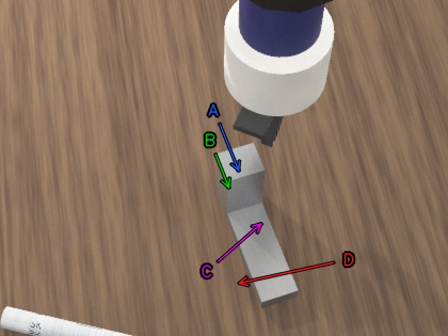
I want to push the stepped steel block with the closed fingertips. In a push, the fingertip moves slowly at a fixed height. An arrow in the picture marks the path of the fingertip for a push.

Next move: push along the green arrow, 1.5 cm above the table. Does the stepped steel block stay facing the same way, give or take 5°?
Yes.
